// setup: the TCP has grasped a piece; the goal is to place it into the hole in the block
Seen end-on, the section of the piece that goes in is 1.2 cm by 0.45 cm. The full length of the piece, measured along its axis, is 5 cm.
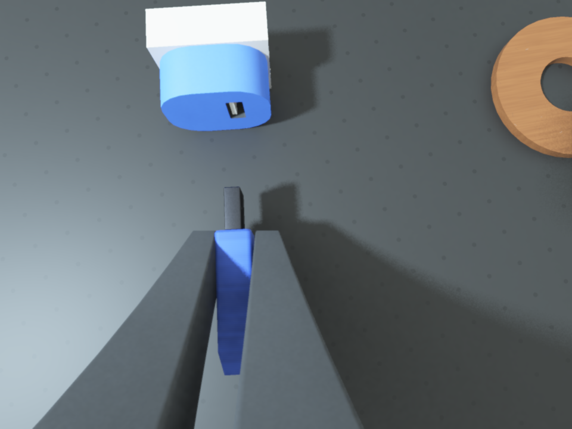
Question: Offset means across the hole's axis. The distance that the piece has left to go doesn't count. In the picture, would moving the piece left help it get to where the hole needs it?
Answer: No
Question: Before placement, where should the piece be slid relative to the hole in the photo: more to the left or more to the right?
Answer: It should be slid more to the right.
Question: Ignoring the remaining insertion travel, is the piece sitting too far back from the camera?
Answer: No.
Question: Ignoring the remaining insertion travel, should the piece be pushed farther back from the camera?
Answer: Yes.
